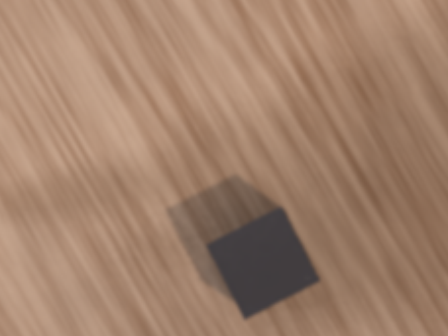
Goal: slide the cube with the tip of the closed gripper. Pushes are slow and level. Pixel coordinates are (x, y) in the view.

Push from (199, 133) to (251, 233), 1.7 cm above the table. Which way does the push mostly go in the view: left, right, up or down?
down

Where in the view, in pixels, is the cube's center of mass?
(265, 262)

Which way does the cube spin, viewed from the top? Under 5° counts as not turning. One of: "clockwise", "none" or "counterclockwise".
none
